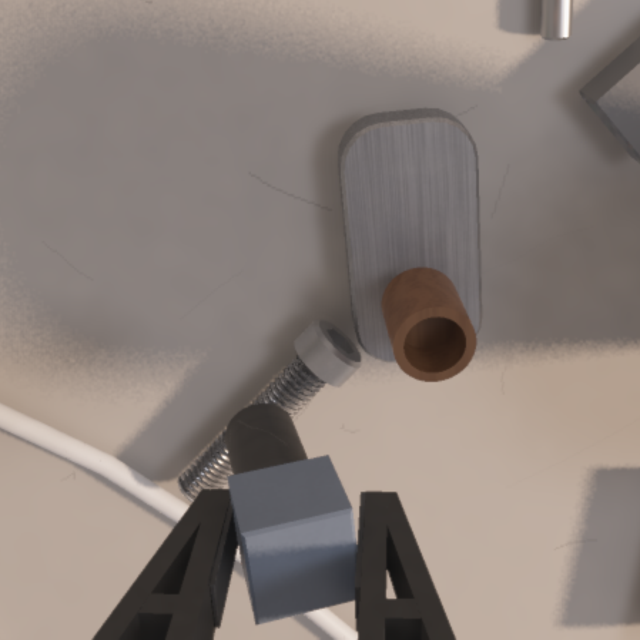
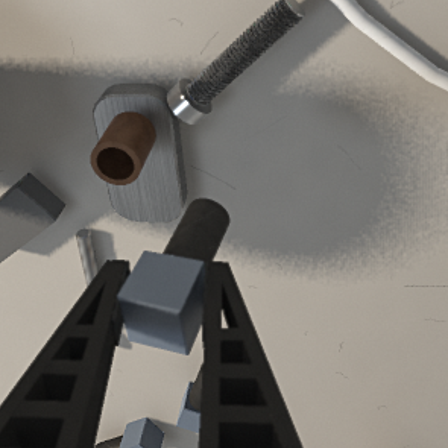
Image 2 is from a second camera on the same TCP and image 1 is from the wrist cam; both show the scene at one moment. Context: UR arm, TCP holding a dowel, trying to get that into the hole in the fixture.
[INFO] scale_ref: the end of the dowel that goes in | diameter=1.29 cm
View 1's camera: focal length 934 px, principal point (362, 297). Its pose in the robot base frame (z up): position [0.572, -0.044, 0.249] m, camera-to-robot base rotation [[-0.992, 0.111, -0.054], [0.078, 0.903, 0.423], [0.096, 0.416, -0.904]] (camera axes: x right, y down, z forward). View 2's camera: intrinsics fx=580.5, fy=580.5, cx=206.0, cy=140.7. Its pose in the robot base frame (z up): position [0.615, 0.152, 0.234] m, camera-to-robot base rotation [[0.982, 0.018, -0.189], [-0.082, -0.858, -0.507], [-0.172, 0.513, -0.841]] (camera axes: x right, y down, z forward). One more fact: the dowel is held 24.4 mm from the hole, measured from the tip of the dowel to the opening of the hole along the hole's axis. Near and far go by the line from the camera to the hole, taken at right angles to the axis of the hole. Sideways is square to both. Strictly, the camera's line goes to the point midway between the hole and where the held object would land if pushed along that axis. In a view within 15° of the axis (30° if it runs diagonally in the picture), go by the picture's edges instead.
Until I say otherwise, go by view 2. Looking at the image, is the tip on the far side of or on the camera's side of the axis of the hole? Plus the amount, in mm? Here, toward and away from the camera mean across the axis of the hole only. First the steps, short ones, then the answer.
View 2: tip at (210, 212), hole at (115, 164)
View 1: tip at (258, 431), hole at (435, 345)
Let g be the gap along the axis, d the offset away from view 2's camera, and s the offset to the right in view 2
s ≈ 33.0 mm
In view 2 it looks -0.7 mm out along the axis: 0.62 g + 0.78 d - 0.11 s = -0.7
In view 1 it looks 4.1 mm out along the axis: 0.49 g - 0.67 d - 0.56 s = 4.1
Solving: g = 24.5 mm, d = -15.8 mm
Answer: 15.8 mm to the camera's side
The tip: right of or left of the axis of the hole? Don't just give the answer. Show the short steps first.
Tip at (210, 212), hole at (115, 164)
Gap along the axis ≈ 24.4 mm
Pushed straight in, it lands at (222, 166)
Its miss has a component of 100.0 px right
Scale that way ≈ 3.03 px/mm
Offset = 100.0 / 3.03 = 33.0 mm
Answer: Right
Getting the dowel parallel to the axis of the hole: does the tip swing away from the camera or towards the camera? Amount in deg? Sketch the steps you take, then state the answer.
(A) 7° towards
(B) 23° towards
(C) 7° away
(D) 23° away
If it were straight, the dowel would be seen about 39° from end-on
It's seen about 46° from end-on
Its back end leans 46 - 39 = 7° away from the camera, so its tip points towards the camera
Answer: C
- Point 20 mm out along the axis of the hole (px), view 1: (452, 394)
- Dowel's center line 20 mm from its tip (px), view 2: (185, 261)
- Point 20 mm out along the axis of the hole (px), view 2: (95, 199)
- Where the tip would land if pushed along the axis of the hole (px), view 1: (259, 367)
